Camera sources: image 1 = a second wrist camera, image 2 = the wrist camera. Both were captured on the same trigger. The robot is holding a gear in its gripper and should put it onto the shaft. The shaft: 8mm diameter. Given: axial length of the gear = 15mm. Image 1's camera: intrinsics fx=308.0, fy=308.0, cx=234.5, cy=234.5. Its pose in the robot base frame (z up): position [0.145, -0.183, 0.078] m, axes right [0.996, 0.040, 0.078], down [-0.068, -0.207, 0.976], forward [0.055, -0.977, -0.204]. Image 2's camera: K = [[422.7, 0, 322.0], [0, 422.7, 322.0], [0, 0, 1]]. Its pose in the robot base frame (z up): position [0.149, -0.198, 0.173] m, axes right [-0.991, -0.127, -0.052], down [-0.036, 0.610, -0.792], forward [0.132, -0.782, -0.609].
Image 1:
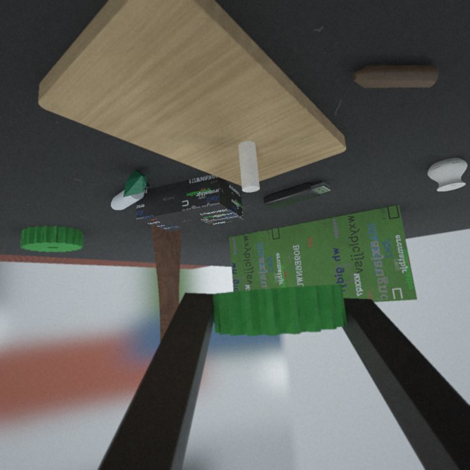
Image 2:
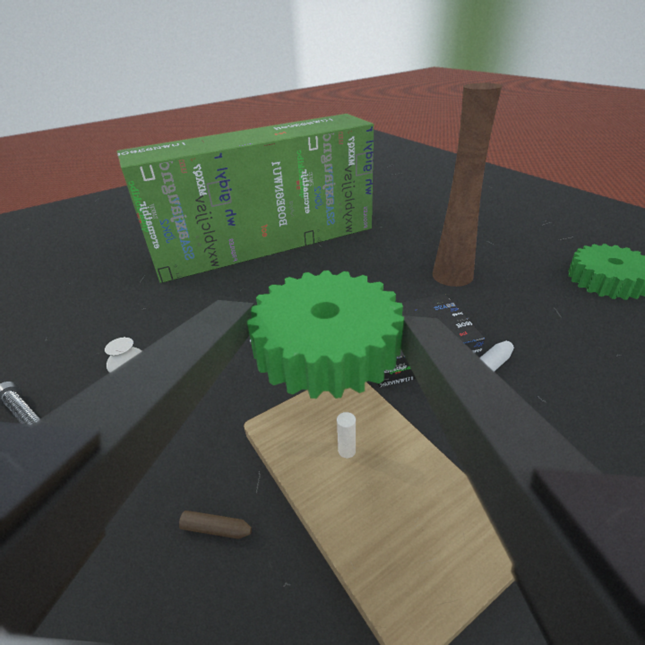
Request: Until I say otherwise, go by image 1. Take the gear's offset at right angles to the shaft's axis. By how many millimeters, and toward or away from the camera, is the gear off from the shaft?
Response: 3.5 mm toward the camera.
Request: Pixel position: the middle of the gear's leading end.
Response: (275,289)
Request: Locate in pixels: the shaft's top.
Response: (250,189)
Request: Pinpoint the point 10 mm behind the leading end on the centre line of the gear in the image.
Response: (277,314)
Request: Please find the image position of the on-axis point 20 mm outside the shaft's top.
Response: (254,231)
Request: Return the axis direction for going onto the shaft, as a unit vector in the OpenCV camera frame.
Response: [-0.08, -0.98, 0.20]
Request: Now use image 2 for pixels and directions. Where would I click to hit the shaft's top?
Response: (346,419)
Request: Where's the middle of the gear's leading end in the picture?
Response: (326,344)
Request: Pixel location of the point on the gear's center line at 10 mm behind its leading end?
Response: (325,322)
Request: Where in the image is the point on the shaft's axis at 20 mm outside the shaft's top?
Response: (345,387)
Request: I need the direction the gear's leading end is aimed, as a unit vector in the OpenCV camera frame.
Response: [0.04, 0.80, 0.61]
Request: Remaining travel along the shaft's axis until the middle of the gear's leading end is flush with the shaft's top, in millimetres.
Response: 45.8 mm
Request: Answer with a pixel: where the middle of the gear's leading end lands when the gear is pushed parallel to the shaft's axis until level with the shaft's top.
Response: (331,426)
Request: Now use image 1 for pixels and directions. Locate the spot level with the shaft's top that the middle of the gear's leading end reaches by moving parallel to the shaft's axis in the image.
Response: (264,184)
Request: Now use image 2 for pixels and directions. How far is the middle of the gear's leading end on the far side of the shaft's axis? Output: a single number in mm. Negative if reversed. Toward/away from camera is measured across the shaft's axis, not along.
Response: -3.6
